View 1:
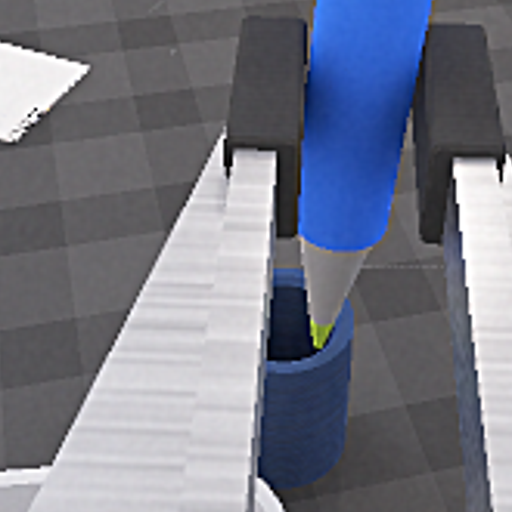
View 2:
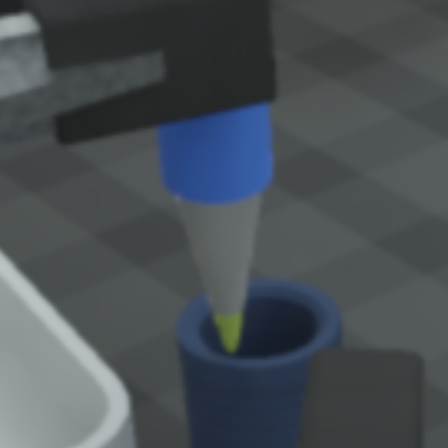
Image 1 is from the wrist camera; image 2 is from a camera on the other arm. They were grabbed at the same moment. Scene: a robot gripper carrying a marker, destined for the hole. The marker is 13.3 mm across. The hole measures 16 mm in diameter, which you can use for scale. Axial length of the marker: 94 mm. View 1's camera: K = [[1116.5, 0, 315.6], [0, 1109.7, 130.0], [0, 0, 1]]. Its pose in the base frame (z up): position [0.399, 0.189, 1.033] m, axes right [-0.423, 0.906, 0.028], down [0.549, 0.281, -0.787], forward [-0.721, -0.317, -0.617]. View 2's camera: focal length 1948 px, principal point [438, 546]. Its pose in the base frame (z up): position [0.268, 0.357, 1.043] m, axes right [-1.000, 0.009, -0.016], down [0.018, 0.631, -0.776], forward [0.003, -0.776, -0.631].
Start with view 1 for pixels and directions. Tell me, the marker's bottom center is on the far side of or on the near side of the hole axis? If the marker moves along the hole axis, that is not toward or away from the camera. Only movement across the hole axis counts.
near side

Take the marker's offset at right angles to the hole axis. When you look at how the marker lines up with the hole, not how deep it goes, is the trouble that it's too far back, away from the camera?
No

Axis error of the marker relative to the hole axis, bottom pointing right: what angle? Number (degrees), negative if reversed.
-4

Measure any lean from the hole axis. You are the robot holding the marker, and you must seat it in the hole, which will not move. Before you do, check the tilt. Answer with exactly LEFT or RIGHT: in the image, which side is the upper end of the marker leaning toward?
RIGHT

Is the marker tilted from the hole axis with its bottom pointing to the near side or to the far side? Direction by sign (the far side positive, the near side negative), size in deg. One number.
0

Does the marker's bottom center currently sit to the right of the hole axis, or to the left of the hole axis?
right

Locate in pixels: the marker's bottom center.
[318, 344]

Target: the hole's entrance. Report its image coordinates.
[283, 317]

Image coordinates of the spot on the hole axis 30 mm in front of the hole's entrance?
[286, 171]

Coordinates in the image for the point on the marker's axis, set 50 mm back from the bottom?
[361, 79]

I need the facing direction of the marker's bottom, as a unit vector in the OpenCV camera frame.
[-0.10, 0.78, 0.62]

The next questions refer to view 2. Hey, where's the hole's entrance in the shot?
[258, 321]

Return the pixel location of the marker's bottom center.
[230, 348]

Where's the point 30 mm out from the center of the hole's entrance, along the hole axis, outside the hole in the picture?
[240, 115]

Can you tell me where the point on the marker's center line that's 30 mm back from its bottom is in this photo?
[215, 148]

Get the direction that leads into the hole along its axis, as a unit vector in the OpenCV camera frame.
[0.02, 0.78, 0.63]

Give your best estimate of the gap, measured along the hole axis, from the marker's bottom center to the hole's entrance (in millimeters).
1 mm

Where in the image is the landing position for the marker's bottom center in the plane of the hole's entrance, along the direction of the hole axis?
[231, 352]

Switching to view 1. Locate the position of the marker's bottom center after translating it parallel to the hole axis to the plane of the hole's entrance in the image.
[318, 347]
